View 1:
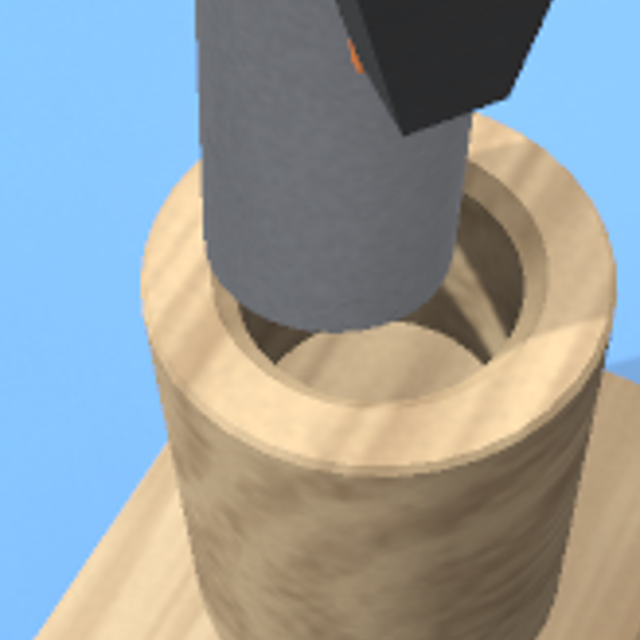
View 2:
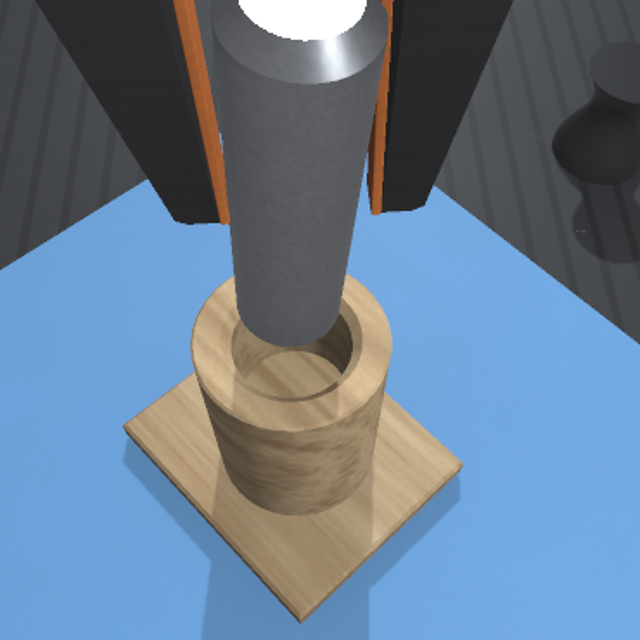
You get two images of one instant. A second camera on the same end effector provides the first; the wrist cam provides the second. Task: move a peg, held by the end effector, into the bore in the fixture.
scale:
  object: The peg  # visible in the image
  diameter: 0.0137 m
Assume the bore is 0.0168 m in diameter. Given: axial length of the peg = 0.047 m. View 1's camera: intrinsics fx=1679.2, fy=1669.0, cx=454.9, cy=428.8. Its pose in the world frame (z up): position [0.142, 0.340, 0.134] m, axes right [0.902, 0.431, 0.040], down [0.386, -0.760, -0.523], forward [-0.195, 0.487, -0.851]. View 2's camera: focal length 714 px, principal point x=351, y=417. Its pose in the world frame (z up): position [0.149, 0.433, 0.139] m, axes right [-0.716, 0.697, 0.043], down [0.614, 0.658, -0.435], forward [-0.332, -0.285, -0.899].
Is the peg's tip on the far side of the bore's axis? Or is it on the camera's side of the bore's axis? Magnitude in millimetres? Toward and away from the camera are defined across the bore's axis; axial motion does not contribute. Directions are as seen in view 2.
far side, 3 mm
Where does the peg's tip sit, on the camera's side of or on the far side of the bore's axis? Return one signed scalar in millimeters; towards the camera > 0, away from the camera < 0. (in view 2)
-3
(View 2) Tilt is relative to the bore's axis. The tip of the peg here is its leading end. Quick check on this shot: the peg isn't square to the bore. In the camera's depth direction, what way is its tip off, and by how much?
Away from the camera, 5°
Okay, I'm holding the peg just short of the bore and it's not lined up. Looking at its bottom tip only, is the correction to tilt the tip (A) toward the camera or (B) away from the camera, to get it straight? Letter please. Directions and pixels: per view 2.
A
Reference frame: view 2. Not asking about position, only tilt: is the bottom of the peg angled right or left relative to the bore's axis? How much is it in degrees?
left, 3°
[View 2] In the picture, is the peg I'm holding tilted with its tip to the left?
Yes
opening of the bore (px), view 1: x=380, y=267
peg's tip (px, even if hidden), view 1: x=328, y=261
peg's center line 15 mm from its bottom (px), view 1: x=339, y=54
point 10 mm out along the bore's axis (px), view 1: x=380, y=152
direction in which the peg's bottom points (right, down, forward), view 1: [-0.09, 0.59, 0.80]
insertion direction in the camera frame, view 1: [-0.04, 0.52, 0.85]
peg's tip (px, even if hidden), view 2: x=288, y=308
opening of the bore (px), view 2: x=291, y=338
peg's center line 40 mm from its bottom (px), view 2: x=298, y=66
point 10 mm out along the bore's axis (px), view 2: x=289, y=295
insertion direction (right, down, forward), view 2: [-0.04, 0.44, 0.90]
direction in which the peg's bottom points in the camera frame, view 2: [-0.10, 0.36, 0.93]
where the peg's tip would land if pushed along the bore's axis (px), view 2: x=289, y=318
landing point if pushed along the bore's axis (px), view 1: x=329, y=288
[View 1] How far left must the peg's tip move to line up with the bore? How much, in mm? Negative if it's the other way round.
-3
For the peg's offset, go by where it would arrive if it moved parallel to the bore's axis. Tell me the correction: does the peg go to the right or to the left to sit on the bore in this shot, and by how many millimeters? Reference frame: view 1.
To the right, 3 millimeters
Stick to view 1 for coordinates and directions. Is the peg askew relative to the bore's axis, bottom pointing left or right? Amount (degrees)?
left, 3°
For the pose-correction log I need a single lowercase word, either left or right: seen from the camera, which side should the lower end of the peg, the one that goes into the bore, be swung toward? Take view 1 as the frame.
right
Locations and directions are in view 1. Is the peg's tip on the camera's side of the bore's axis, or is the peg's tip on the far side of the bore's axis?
camera's side
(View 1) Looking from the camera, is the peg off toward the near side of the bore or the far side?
Near side
